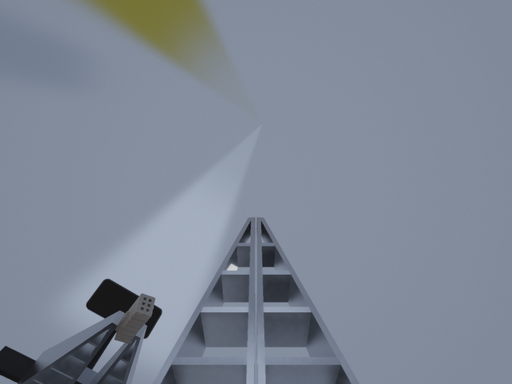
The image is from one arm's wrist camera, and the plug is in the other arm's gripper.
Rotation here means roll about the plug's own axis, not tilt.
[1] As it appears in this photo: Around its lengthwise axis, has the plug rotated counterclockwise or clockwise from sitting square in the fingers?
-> counterclockwise
